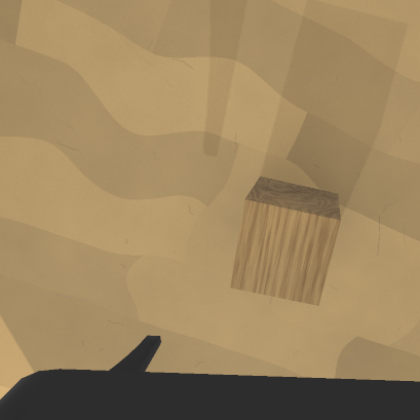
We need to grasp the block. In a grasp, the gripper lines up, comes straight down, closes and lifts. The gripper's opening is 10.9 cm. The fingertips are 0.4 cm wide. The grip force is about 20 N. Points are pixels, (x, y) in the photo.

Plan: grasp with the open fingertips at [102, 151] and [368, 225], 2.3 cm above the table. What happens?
It slips out as the fingers close.
